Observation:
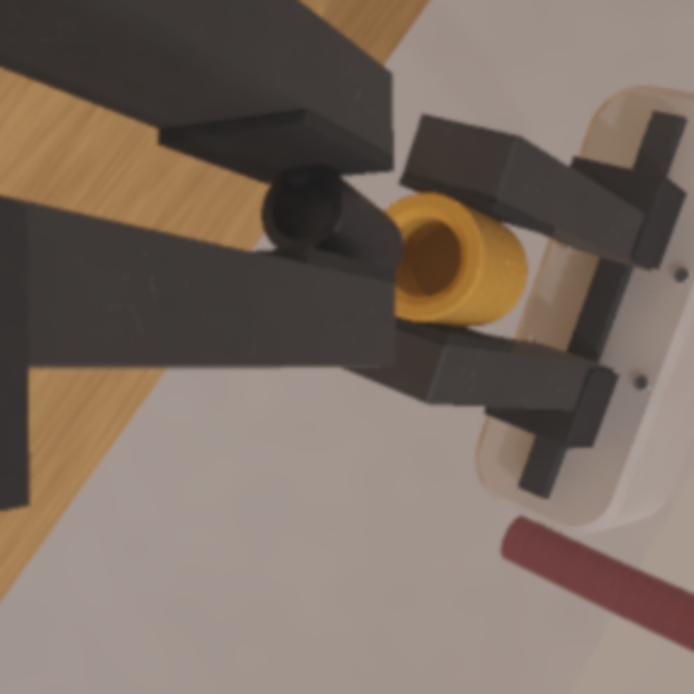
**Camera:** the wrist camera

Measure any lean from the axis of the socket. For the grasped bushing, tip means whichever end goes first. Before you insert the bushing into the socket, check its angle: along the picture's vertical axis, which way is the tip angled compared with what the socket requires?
Down
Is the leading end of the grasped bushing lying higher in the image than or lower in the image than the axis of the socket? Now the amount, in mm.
lower, 1.7 mm
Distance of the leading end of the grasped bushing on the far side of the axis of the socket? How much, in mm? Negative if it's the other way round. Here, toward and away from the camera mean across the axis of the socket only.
-0.6
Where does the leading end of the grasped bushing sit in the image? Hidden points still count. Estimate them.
[363, 249]
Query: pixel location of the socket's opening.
[420, 256]
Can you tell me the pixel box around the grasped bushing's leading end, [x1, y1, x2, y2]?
[325, 209, 403, 290]
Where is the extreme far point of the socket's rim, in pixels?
[384, 246]
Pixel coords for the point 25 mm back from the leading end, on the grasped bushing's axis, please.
[301, 207]
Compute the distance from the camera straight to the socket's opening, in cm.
20.6 cm
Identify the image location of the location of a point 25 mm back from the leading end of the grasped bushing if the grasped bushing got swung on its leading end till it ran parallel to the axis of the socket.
[300, 232]
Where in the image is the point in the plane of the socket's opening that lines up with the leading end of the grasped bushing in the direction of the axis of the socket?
[420, 265]
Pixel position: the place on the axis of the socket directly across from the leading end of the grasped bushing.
[363, 239]
